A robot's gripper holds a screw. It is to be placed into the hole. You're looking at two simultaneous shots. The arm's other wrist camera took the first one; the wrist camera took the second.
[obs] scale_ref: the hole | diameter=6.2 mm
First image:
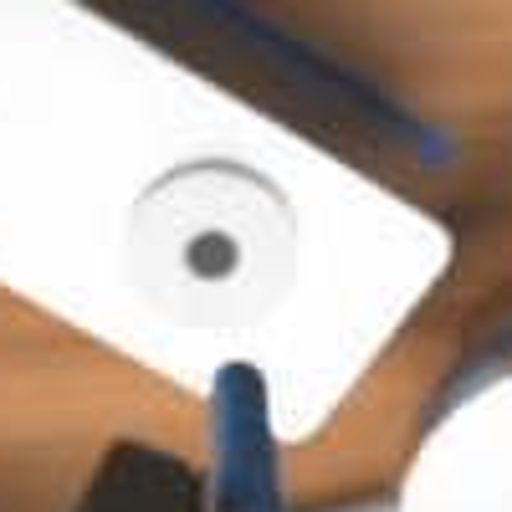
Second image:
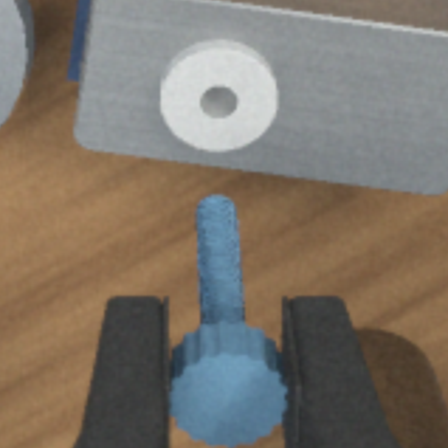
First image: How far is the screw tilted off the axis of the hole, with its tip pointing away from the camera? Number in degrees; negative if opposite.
0
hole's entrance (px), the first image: [212, 255]
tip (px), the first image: [238, 382]
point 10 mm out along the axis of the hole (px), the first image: [214, 297]
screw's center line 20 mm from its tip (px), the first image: [246, 498]
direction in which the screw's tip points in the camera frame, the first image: [-0.04, -0.54, 0.84]
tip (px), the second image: [216, 211]
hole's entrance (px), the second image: [218, 102]
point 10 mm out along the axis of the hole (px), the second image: [221, 134]
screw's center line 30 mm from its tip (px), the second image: [224, 350]
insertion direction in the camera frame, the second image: [0.00, -0.40, 0.92]
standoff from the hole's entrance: 28.8 mm
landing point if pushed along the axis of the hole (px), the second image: [209, 108]
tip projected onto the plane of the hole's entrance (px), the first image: [229, 251]
